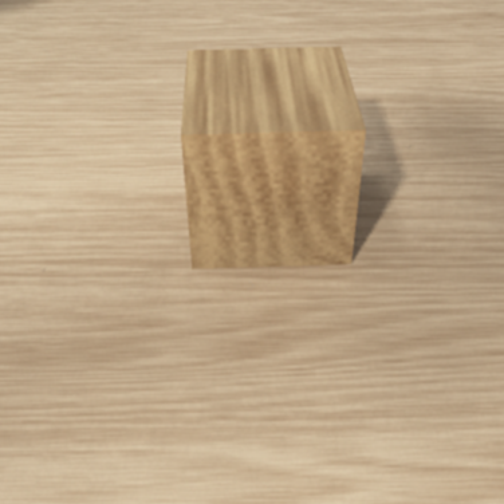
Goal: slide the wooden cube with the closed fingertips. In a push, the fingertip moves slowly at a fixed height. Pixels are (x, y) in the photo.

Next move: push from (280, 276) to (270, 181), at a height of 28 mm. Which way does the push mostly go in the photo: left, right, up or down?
up

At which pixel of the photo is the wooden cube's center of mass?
(268, 155)

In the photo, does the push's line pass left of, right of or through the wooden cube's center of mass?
Through it

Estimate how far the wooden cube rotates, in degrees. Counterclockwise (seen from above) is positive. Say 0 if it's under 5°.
0
